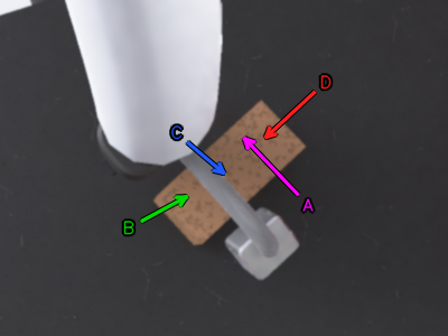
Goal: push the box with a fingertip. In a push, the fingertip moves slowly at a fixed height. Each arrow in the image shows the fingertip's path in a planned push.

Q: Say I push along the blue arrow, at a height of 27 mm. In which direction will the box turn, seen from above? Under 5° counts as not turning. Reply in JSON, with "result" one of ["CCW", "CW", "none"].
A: {"result": "none"}
